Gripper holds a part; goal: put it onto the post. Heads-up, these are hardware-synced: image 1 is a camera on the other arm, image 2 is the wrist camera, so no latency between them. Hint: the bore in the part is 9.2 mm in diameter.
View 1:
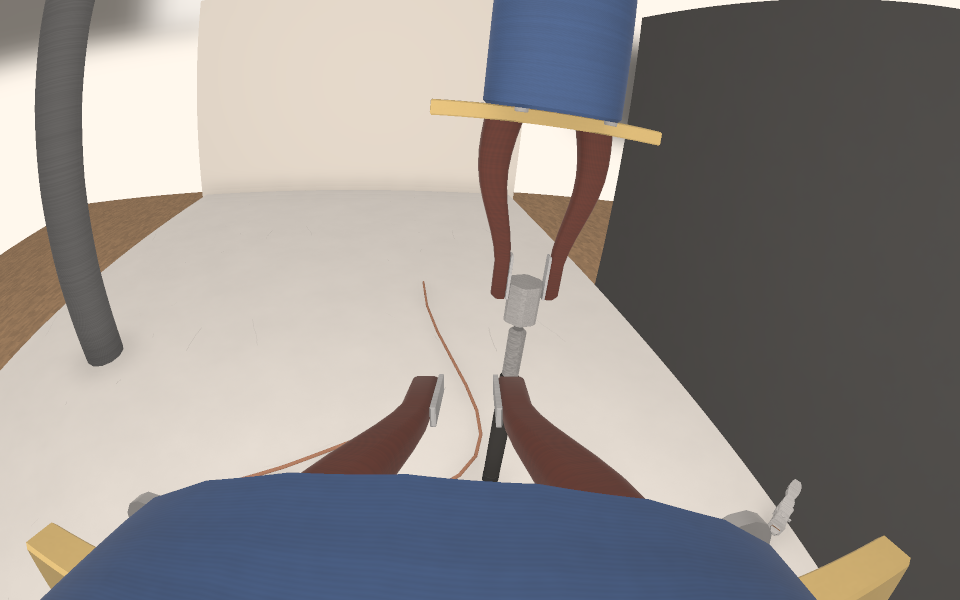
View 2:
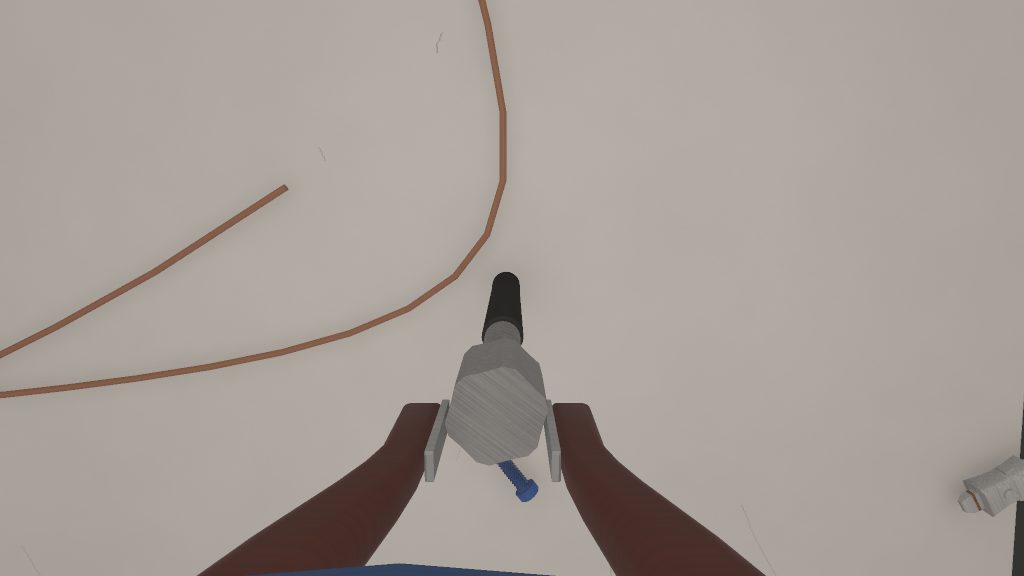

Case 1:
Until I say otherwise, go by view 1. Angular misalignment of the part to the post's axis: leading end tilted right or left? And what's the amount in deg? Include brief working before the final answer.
Leading end at (519, 318)
20 mm back along its center line: (525, 281)
If it were straight, that would be at (525, 281)
The difference has a component of 0.0 px left
At about 2.17 px/mm, that's 0.0 / 2.17 = 0.0 mm
Its tail end leans asin(0.0 / 20) = 0° that way
So: 0 deg
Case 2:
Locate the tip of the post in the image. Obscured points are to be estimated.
(518, 328)
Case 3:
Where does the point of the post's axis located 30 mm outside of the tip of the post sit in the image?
(527, 272)
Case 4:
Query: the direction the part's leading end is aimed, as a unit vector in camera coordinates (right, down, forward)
[-0.10, 0.88, 0.47]
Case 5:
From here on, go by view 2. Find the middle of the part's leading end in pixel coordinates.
(499, 379)
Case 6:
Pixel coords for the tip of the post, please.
(500, 371)
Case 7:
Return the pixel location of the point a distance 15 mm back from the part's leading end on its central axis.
(497, 405)
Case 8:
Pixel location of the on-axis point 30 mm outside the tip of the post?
(496, 427)
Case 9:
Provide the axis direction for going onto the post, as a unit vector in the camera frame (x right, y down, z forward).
[0.00, -0.15, 0.99]
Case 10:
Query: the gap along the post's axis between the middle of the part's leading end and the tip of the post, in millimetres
5.5
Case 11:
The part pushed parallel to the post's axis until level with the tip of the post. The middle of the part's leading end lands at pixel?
(499, 370)
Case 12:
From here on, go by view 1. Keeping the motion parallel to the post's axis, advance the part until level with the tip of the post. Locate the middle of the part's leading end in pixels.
(517, 328)
